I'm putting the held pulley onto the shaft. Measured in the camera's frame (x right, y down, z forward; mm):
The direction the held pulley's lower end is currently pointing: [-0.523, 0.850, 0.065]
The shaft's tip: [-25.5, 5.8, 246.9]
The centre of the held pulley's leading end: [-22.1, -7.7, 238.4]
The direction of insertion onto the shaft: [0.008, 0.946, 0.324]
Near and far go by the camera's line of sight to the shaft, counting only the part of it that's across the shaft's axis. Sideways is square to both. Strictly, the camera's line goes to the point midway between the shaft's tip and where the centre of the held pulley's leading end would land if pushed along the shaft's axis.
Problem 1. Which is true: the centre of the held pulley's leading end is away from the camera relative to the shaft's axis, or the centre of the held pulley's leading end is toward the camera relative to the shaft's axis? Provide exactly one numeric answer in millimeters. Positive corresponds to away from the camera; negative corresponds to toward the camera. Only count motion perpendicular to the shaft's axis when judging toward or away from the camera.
-4
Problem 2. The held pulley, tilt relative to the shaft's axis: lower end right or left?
Left
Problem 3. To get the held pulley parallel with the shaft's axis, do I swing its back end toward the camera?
Yes
